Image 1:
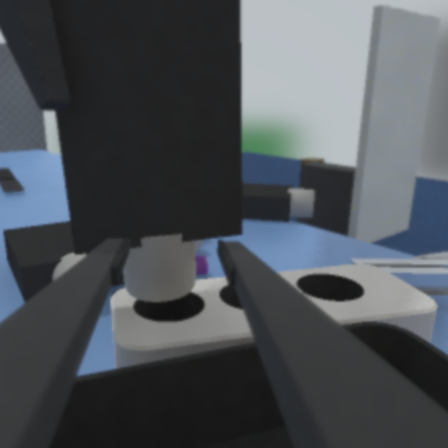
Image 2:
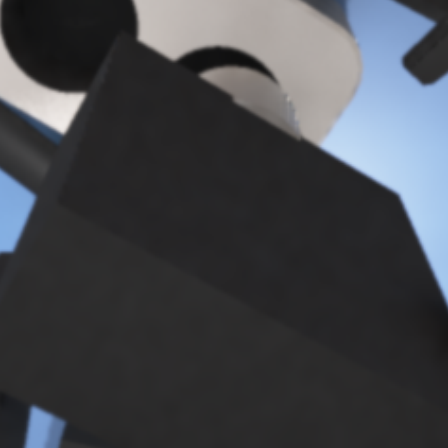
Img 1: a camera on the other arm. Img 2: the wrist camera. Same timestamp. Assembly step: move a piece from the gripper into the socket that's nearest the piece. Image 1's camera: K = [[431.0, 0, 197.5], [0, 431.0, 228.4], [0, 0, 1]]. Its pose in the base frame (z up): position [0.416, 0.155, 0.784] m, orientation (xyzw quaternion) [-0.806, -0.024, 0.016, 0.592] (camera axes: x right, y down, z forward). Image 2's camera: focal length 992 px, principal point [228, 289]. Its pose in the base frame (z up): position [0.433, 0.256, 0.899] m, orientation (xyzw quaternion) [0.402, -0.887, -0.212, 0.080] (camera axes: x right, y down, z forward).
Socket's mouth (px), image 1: [169, 304]
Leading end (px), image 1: [160, 285]
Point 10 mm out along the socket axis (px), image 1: [168, 279]
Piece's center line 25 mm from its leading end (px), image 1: [156, 220]
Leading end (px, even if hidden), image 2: [231, 132]
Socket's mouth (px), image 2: [217, 113]
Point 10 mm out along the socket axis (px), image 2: [215, 128]
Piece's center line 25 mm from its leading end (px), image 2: [233, 179]
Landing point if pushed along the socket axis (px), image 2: [232, 120]
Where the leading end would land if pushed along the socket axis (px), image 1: [161, 305]
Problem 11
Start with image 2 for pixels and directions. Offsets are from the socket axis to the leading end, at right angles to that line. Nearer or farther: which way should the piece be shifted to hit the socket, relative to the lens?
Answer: Nearer
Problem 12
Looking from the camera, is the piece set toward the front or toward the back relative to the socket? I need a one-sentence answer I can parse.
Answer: It is set toward the back.
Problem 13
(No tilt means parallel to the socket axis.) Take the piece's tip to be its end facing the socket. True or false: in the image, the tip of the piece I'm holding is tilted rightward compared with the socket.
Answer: False
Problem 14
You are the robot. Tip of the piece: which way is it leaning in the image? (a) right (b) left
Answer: b
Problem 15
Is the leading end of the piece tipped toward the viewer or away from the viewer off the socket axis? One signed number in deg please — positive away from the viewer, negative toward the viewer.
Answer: -1
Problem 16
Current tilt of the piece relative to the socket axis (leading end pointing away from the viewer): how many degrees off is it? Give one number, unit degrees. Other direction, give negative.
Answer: -1
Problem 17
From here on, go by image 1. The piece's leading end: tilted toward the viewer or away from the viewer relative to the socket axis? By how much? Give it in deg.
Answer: Away, 1°
